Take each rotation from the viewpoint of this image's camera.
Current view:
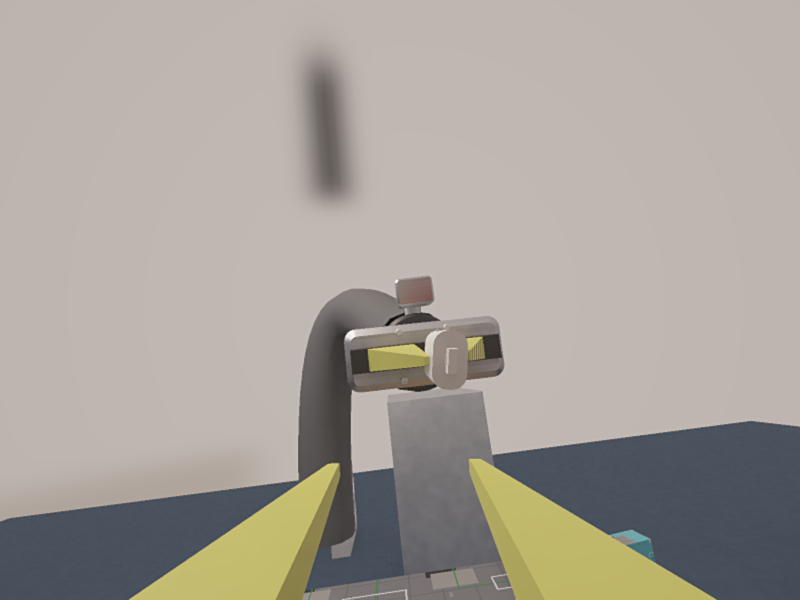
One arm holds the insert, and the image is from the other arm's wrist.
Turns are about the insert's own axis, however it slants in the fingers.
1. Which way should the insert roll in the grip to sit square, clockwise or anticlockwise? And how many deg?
9° anticlockwise
